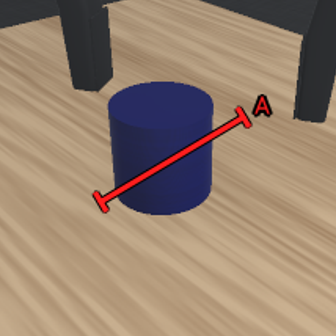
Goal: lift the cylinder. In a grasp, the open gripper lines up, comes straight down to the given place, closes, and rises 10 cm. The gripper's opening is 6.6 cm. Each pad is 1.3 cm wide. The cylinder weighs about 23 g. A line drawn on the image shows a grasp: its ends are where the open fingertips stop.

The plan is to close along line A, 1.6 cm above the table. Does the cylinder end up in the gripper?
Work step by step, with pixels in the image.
Open fingertips: (100, 201) and (243, 117)
Way in: clear.
The fingers overlap it by 1.5 cm from their tips.
Width at the pads: 3.1 cm
Once gripped, the pads press on it about 5° from head-on.
Weight: about 23 g
Center of mass: (162, 146), 0.8 cm horizontally from the middle of where it's gripped
The pads can hold that.
Answer: Yes
